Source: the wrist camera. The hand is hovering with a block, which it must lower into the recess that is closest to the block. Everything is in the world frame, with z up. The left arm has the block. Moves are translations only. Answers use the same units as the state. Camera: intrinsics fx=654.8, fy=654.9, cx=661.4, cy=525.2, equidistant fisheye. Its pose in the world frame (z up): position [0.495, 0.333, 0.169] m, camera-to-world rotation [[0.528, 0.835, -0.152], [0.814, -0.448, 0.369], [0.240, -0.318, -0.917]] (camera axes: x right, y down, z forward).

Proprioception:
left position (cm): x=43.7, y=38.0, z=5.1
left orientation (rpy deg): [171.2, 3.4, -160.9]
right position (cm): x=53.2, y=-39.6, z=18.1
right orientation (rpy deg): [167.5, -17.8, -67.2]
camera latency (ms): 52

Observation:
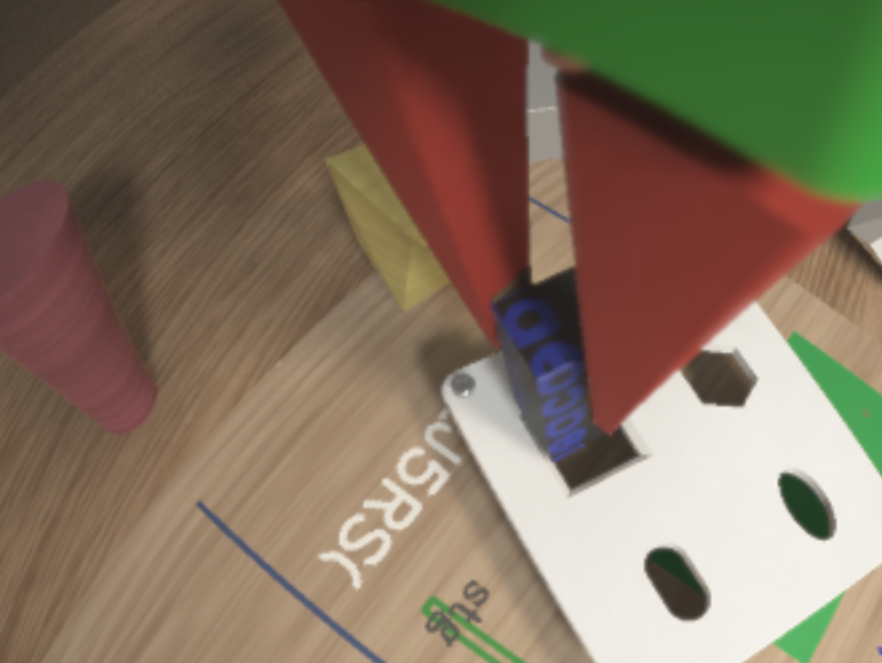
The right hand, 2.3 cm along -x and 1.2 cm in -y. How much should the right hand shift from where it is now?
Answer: x=-2.3, y=-1.2, z=0.0

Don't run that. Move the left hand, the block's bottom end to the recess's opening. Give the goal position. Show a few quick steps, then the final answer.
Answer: Now at x=43.7, y=38.0, z=5.1
Move by x=0.6, y=0.3, z=-0.4
x: 43.7 + 0.6 = 44.3
y: 38.0 + 0.3 = 38.3
z: 5.1 - 0.4 = 4.7
=> x=44.3, y=38.3, z=4.7
